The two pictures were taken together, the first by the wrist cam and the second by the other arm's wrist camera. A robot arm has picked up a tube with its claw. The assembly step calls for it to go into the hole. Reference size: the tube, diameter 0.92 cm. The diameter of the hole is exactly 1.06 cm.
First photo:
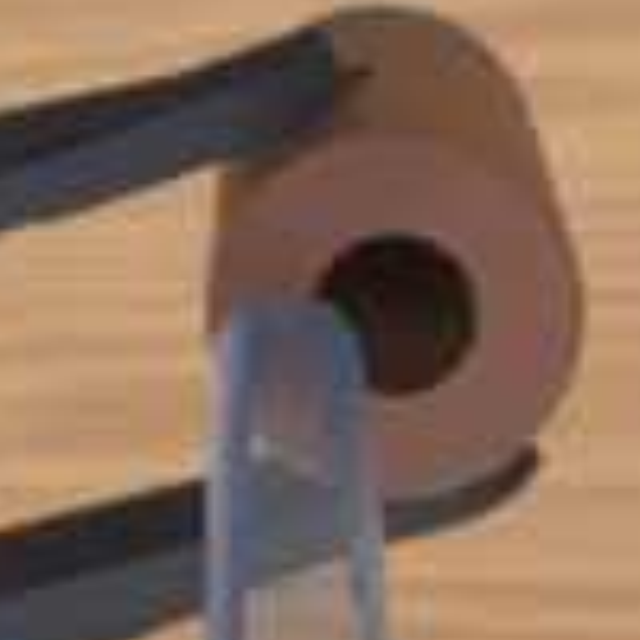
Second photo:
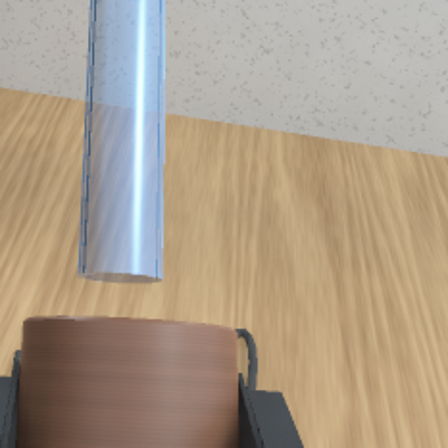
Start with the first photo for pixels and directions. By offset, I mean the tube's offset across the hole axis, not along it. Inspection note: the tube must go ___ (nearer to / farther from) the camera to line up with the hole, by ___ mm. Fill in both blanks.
Nearer to, 2 mm

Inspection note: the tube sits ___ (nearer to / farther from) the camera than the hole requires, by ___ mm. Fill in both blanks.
Farther from, 2 mm

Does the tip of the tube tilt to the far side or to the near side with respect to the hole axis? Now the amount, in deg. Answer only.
0°
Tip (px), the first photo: (286, 363)
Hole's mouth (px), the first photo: (394, 315)
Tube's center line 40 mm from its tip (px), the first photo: (298, 599)
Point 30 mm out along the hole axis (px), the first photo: (409, 473)
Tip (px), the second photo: (119, 278)
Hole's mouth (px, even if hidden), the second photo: (129, 324)
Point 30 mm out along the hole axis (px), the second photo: (134, 69)
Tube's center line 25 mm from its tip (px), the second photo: (126, 59)
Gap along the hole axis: 4 mm
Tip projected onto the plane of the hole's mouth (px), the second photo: (118, 319)
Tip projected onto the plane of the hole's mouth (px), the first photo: (287, 343)
